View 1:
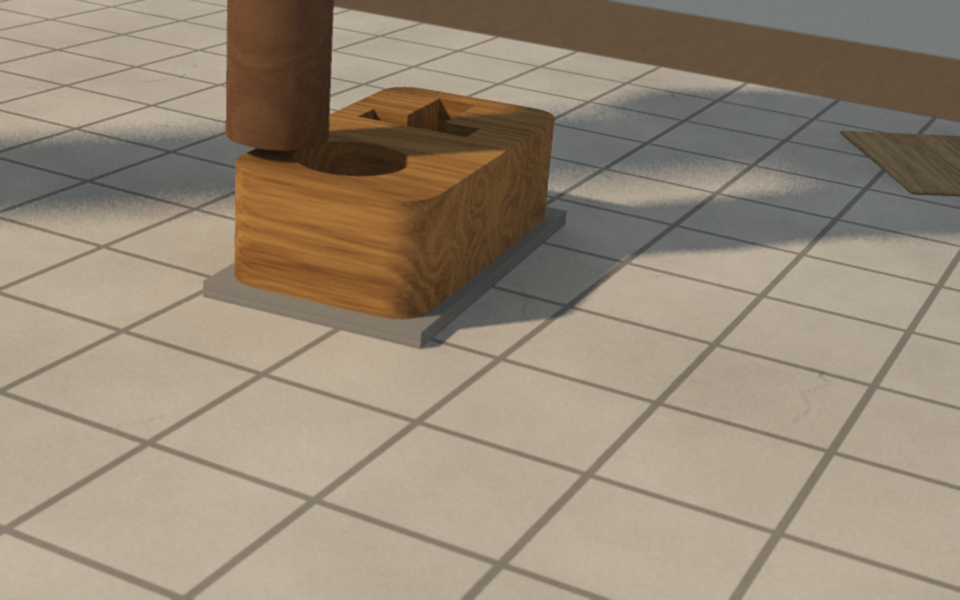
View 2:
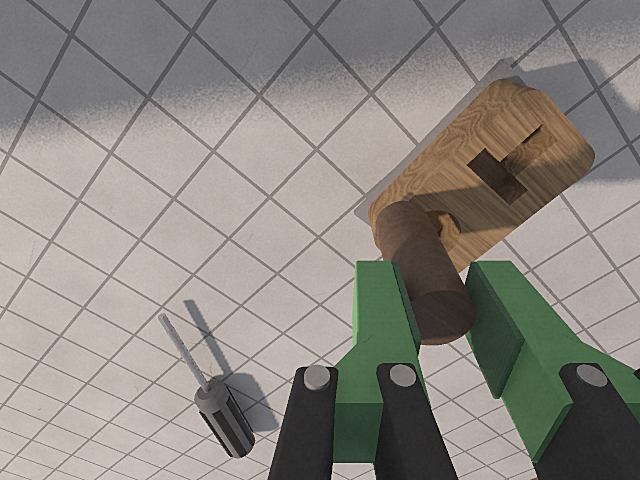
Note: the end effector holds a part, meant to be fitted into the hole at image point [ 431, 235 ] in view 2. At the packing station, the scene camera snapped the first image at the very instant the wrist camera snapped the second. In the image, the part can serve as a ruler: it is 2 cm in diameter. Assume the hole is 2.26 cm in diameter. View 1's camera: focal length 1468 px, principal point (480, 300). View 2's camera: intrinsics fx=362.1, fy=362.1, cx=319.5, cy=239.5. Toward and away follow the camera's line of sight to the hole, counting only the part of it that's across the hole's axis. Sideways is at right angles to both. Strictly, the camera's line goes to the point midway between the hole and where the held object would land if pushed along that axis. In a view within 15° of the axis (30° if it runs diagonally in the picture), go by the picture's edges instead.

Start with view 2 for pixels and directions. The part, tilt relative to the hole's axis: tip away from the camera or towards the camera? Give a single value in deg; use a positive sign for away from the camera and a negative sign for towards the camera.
0
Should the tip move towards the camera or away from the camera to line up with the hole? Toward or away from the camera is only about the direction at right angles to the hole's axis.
away
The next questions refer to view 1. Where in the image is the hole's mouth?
(351, 158)
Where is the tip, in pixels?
(277, 135)
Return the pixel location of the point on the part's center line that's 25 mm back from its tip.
(280, 7)
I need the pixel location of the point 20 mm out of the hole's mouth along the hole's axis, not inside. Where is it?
(356, 56)
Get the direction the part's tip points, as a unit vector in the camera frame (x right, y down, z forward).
[-0.08, 0.92, 0.38]
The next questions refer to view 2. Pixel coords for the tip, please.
(401, 224)
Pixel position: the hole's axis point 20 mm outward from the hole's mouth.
(446, 265)
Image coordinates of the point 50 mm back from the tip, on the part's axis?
(437, 318)
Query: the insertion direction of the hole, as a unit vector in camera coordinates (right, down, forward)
[0.00, -0.53, 0.85]
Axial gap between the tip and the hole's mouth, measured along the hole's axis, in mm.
3 mm
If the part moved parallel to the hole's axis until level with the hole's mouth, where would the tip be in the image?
(400, 220)
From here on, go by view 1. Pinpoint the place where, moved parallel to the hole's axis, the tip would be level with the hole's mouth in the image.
(277, 149)
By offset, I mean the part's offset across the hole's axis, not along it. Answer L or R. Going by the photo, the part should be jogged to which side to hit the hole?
R
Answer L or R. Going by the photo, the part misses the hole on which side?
L
